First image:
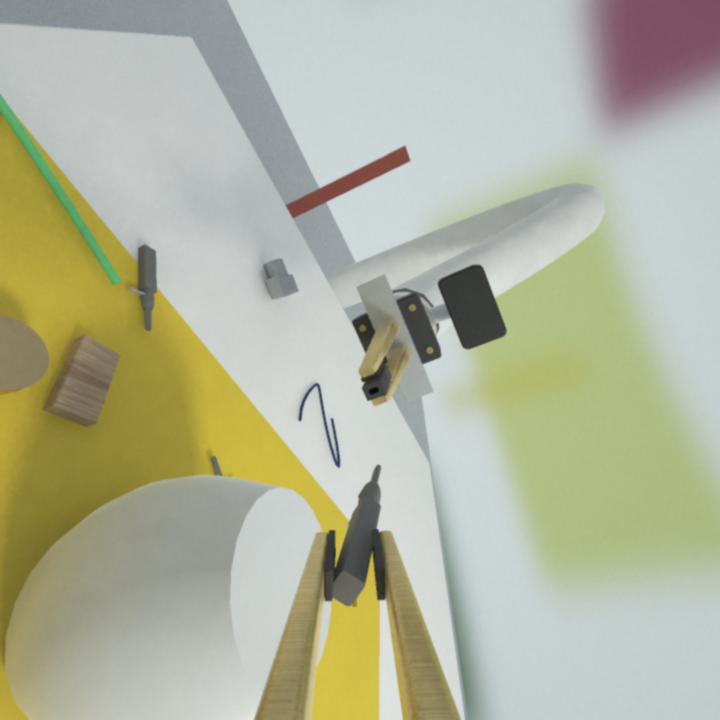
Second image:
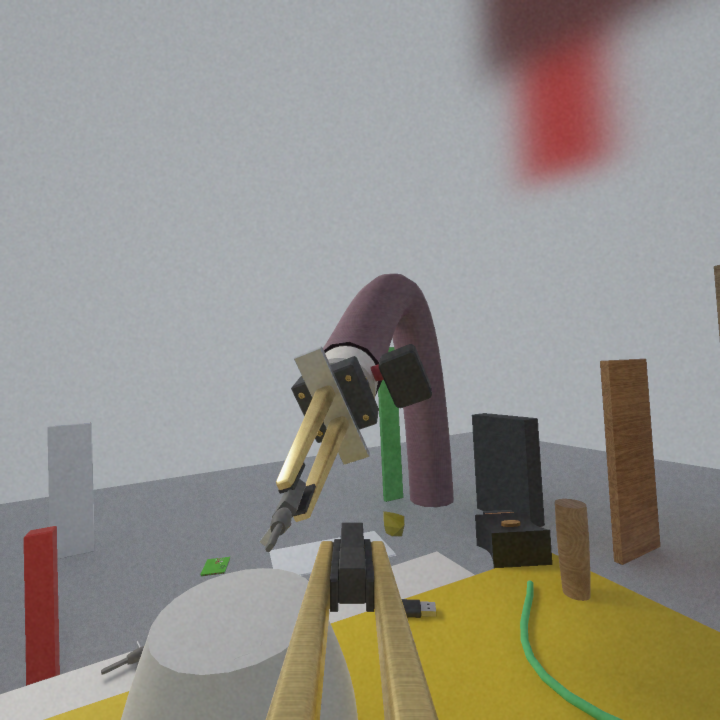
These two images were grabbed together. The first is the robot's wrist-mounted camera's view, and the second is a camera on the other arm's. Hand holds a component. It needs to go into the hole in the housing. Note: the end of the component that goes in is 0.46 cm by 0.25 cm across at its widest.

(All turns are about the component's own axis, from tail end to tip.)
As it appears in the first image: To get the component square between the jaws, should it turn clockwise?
No

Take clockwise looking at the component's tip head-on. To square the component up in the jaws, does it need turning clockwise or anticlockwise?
Clockwise
